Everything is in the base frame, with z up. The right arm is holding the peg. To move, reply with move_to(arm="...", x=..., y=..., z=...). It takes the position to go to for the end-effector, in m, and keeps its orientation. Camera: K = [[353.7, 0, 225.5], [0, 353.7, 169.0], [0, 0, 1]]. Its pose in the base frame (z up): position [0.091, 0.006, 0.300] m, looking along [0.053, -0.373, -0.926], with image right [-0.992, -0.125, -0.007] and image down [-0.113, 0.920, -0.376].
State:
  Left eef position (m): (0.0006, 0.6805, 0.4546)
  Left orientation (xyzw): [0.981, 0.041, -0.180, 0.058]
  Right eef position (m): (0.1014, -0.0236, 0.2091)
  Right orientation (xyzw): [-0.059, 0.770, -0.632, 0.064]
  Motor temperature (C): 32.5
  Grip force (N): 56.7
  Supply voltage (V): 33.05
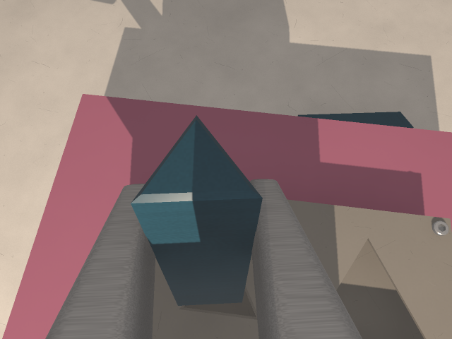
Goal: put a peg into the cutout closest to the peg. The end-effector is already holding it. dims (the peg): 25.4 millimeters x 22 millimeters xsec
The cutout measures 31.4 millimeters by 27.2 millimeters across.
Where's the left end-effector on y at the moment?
0.6805
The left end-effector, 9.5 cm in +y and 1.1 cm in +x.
move_to(arm="left", x=0.0116, y=0.7755, z=0.4546)
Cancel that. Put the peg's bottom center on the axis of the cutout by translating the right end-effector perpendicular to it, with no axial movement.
move_to(arm="right", x=0.0963, y=-0.0234, z=0.2091)
